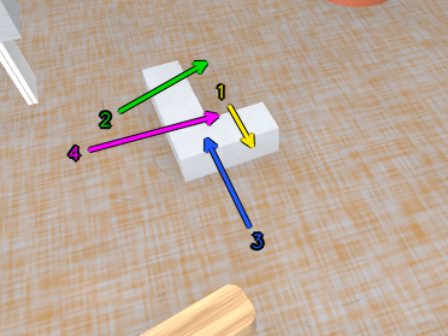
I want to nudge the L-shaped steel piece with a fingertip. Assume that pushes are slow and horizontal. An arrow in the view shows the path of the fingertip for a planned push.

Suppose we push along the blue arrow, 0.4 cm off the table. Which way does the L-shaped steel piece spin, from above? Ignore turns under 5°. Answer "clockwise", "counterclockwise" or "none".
none
